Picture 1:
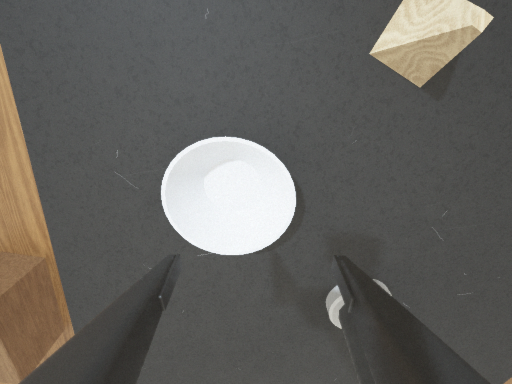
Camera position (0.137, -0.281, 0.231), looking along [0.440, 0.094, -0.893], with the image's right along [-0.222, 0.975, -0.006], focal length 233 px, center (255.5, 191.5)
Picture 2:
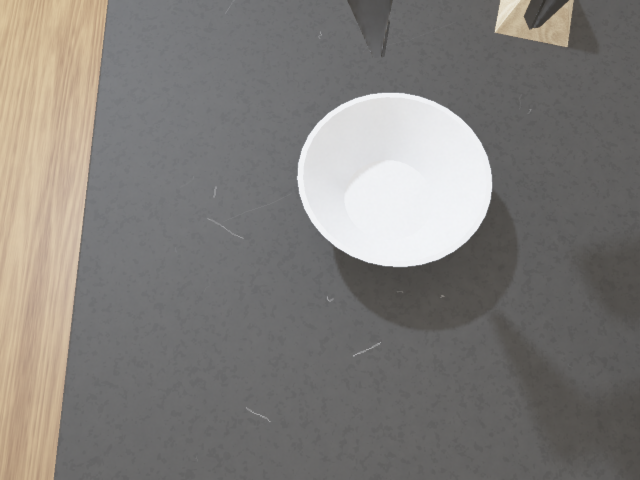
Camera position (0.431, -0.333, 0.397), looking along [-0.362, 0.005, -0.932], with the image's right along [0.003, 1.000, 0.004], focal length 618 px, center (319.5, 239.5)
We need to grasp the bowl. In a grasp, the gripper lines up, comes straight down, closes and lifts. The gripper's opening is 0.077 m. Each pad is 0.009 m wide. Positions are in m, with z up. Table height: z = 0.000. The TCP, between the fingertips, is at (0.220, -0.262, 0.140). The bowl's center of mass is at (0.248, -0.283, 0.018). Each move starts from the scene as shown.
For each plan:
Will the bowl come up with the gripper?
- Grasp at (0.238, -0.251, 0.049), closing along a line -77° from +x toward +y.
No.
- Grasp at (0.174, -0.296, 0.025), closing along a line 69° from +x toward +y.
No.
